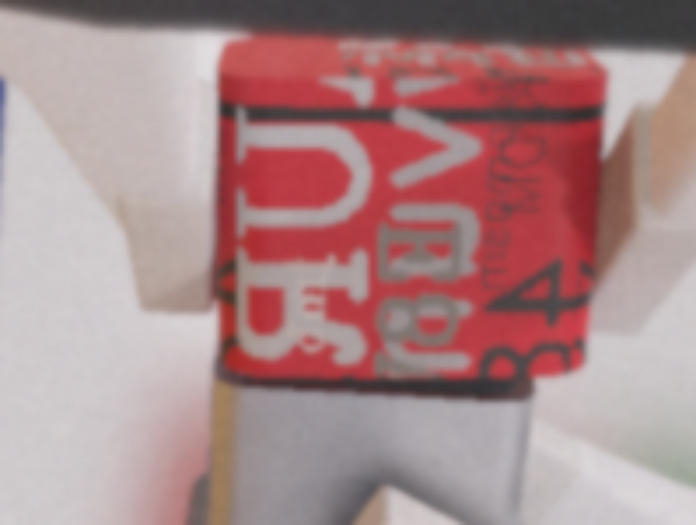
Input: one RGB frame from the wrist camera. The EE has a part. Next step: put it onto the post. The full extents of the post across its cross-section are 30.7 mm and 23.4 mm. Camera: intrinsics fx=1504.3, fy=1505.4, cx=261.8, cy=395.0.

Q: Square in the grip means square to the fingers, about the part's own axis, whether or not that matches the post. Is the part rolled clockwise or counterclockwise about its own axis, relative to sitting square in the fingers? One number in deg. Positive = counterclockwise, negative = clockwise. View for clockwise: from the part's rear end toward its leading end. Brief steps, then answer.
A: Across its leading end, its midline runs from [221, 330] to [570, 332]
Square in the fingers, that would run from [221, 330] to [570, 332]
So it's rolled about 0°
=> 0
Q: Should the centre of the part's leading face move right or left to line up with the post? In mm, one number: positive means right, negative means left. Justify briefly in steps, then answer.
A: Leading end at [395, 331], post at [372, 343]
Gap along the axis ≈ 2.0 mm
Pushed straight on, it lands at [394, 349]
Its miss has a component of 22.4 px right
Scale that way ≈ 10.18 px/mm
Offset = 22.4 / 10.18 = 2.2 mm
=> -2.2
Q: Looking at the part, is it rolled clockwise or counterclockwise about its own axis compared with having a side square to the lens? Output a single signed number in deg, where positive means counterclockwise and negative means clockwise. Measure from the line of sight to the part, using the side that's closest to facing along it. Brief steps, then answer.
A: Across its leading end, its midline runs from [221, 330] to [570, 332]
Square to the camera, that would run from [222, 326] to [572, 336]
So it's rolled about 4° counterclockwise
=> 4
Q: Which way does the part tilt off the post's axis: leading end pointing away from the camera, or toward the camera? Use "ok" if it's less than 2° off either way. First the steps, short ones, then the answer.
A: Leading end at [395, 331]
20 mm back along its center line: [402, 126]
If it were straight, that would be at [413, 132]
The difference has a component of 6.0 px away from the camera
At about 3.1 px/mm, that's 6.0 / 3.1 = 1.9 mm
Its rear end leans asin(1.9 / 20) = 5° that way, so its leading end points toward the camera
=> Toward
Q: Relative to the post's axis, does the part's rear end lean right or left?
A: Left
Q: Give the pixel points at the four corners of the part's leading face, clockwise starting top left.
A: [227, 290], [548, 292], [596, 380], [214, 377]
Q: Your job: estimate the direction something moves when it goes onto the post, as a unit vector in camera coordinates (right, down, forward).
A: [-0.04, 0.89, 0.45]
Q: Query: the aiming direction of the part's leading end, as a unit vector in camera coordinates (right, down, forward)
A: [0.00, 0.93, 0.36]
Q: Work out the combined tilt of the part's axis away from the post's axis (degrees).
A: 6
